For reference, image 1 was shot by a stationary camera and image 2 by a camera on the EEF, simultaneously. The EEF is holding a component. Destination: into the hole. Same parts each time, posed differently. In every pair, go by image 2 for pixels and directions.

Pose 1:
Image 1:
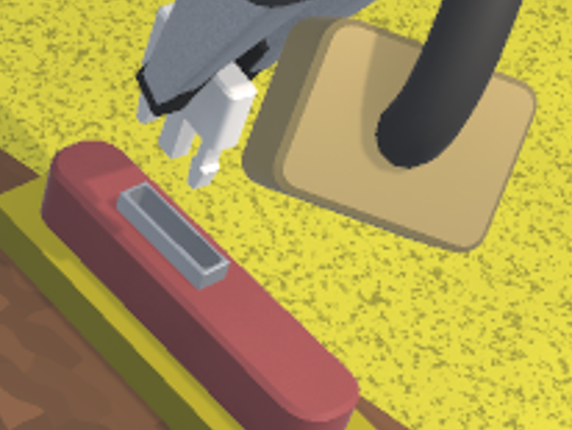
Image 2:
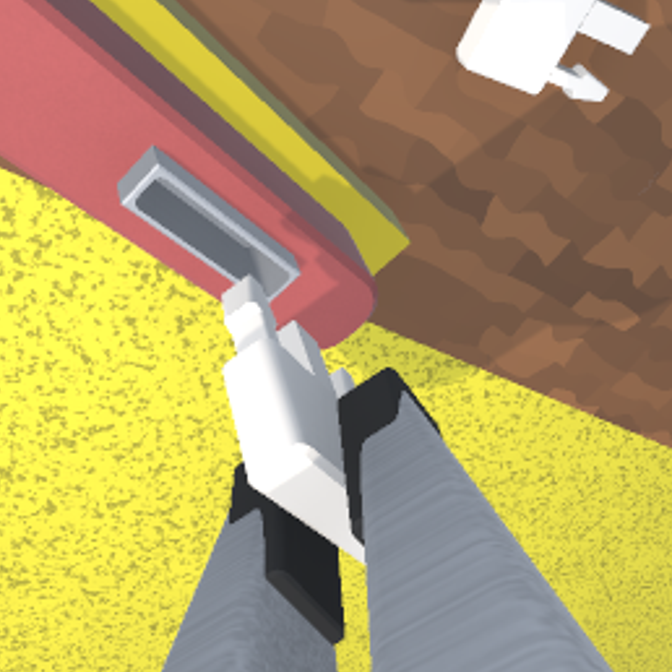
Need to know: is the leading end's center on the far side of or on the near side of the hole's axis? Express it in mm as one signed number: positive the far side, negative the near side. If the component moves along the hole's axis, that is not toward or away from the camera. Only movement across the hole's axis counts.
+2

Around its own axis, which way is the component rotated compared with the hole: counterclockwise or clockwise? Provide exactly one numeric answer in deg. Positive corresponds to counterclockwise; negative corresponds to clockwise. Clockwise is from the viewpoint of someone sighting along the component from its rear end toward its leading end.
-7

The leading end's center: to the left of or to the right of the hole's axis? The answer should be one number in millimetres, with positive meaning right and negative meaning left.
+6

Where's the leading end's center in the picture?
(291, 339)

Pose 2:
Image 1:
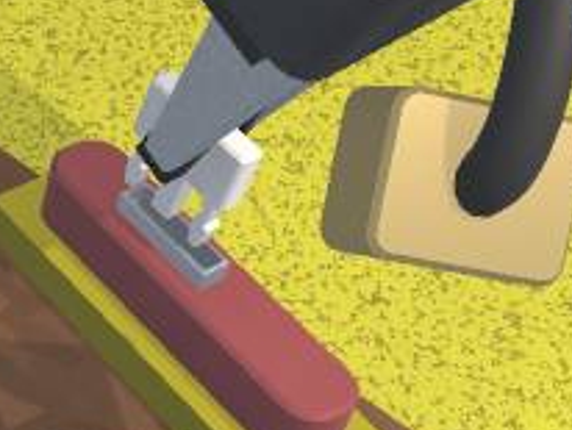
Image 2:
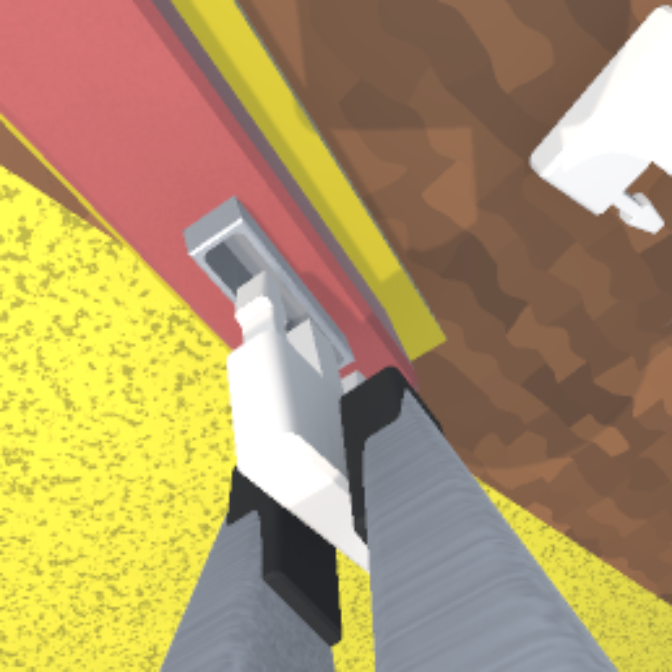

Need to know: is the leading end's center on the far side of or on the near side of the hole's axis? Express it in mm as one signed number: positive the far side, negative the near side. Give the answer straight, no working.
+3

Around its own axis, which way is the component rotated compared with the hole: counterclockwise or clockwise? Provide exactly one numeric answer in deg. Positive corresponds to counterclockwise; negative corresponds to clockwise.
+4

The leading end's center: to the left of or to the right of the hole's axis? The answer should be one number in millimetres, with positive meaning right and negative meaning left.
+3

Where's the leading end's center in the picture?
(305, 338)
